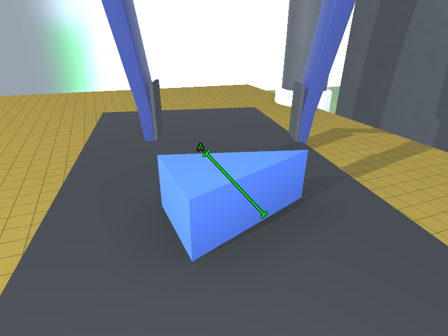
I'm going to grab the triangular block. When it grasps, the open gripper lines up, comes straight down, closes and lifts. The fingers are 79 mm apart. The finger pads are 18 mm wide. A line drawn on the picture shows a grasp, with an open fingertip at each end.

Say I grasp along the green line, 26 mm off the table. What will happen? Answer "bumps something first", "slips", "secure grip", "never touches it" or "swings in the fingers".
secure grip
